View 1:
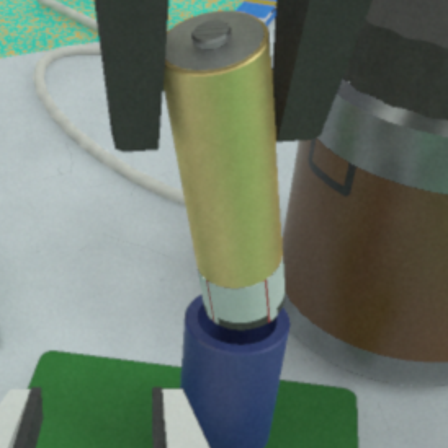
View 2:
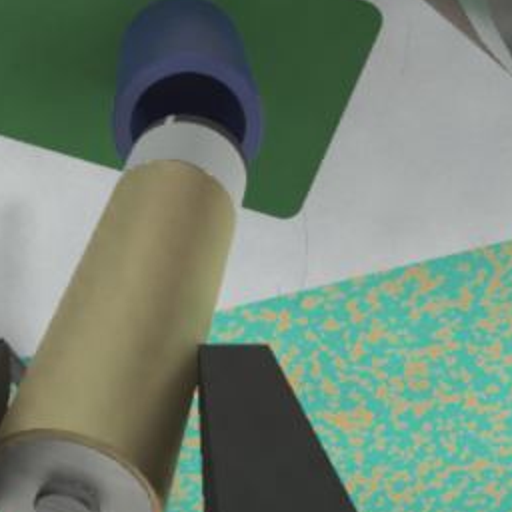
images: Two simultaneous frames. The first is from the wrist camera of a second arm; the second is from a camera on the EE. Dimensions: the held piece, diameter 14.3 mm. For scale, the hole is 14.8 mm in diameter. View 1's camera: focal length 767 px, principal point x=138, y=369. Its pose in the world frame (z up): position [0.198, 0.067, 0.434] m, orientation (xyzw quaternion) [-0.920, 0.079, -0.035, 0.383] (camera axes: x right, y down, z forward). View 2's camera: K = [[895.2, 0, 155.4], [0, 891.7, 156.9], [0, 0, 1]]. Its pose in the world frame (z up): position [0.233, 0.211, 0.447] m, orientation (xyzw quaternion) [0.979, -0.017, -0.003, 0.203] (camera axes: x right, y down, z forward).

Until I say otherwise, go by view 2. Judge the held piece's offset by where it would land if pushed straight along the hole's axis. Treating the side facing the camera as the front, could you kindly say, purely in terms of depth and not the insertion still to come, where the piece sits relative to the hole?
Behind it
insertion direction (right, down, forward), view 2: [0.00, -0.40, 0.92]
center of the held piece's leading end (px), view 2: x=190, y=165
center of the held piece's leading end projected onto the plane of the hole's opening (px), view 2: x=188, y=145
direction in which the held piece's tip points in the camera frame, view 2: [0.21, -0.50, 0.84]
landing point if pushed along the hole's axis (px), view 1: x=240, y=326
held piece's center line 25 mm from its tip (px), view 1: x=230, y=191
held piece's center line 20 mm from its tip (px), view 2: x=155, y=262

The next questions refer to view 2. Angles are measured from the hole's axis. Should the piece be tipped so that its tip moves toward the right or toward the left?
Its tip should move toward the left.

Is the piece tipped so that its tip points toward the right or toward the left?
Its tip points toward the right.

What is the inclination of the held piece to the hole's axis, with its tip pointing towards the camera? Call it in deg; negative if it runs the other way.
+6

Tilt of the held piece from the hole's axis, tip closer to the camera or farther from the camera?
closer
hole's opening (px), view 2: x=188, y=126
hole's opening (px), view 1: x=237, y=318
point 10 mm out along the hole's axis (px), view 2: x=190, y=158
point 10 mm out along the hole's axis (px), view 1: x=242, y=275
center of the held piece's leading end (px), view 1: x=244, y=299
